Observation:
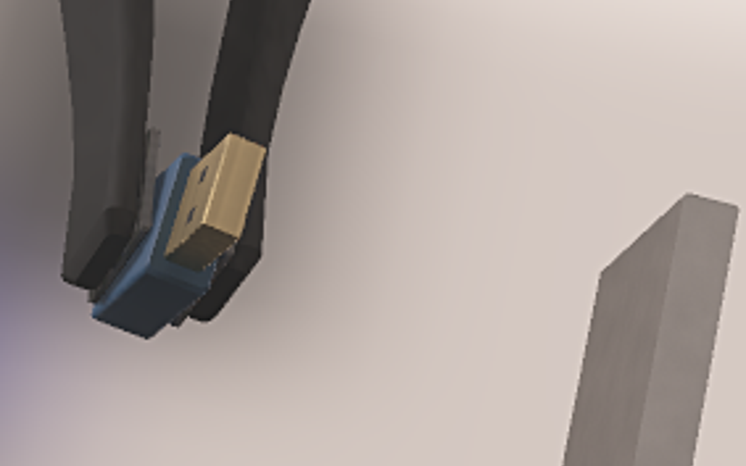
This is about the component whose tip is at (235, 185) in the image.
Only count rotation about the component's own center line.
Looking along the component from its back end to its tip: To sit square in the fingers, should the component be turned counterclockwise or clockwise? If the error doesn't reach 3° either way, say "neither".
Clockwise

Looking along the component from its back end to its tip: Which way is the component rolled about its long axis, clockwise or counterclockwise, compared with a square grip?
Counterclockwise

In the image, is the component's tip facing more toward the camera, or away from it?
Toward

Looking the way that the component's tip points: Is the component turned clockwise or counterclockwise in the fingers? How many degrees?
Counterclockwise, 6°
